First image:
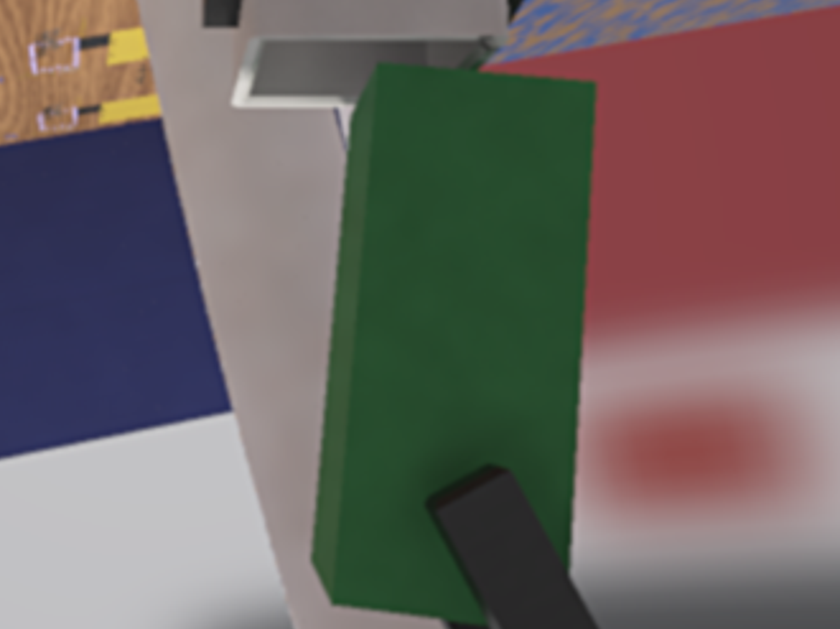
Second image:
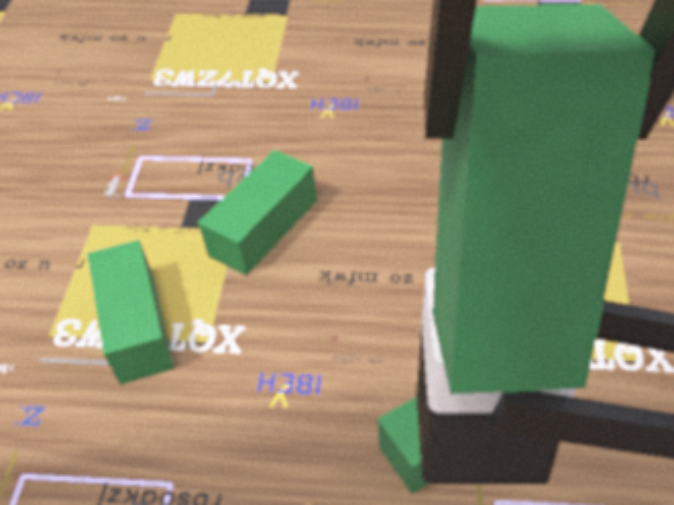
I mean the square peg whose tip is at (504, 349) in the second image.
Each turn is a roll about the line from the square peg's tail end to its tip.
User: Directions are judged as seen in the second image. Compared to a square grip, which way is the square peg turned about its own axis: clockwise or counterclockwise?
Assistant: counterclockwise
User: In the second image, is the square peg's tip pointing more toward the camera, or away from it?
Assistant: away
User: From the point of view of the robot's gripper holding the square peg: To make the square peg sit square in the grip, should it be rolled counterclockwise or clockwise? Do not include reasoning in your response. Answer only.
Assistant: clockwise
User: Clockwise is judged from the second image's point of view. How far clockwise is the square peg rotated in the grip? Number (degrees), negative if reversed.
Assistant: -4.6
